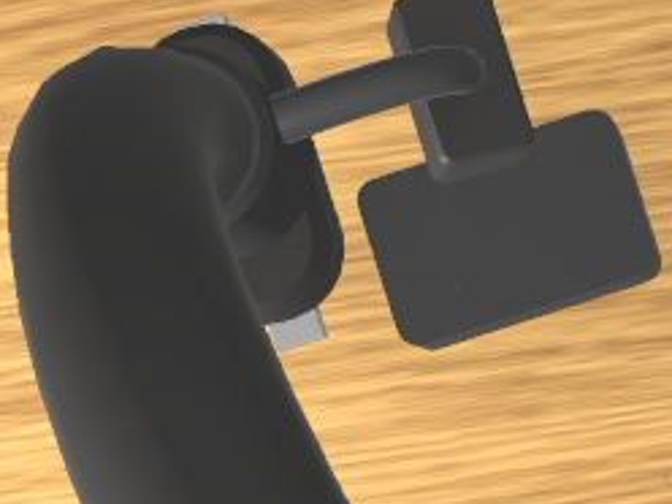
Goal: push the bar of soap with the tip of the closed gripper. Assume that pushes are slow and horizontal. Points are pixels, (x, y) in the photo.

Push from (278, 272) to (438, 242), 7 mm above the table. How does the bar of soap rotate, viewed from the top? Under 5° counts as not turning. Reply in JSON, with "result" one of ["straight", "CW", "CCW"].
{"result": "straight"}
